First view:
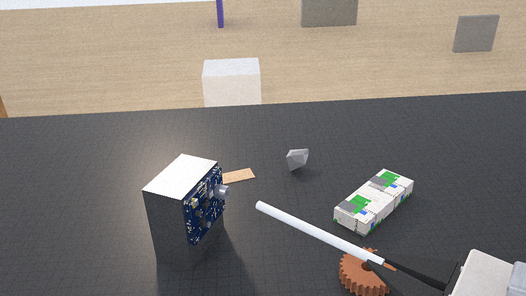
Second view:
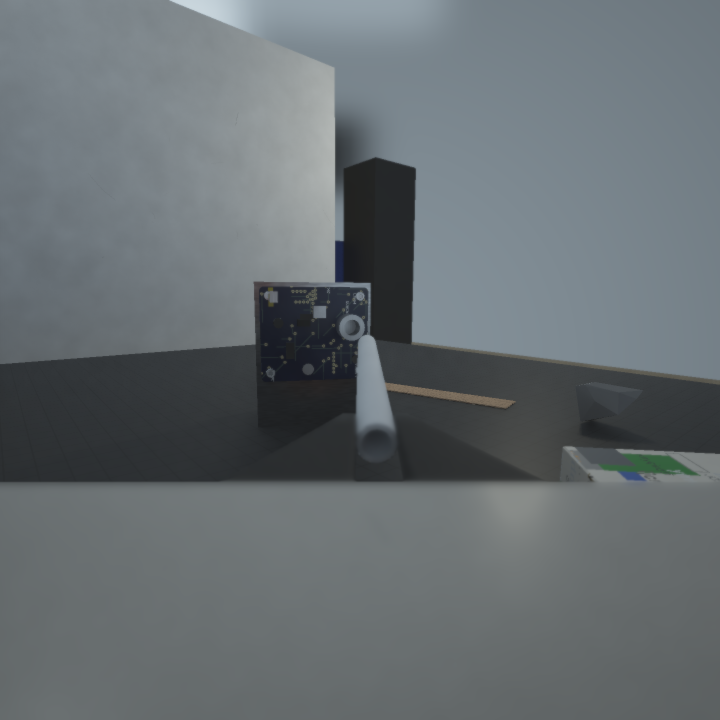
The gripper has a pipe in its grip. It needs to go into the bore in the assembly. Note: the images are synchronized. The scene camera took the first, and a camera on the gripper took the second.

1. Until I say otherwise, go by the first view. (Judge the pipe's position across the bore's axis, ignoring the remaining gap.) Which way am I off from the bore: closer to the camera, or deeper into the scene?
Deeper into the scene.
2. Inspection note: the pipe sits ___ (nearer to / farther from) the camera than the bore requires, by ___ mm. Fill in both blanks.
Farther from, 3.9 mm
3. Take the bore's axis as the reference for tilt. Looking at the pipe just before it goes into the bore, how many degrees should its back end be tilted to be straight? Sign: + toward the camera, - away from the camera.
-8°
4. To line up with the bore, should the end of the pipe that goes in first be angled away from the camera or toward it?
toward
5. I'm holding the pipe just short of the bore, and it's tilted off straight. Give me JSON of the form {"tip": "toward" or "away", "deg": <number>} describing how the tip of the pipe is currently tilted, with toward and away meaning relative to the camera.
{"tip": "away", "deg": 8}
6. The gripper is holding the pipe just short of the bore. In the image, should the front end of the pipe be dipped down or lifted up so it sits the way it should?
down
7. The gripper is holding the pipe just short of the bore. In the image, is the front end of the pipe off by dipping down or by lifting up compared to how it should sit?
up
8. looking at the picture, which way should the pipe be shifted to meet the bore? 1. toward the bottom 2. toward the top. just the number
2
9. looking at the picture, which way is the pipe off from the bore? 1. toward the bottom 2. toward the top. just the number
1
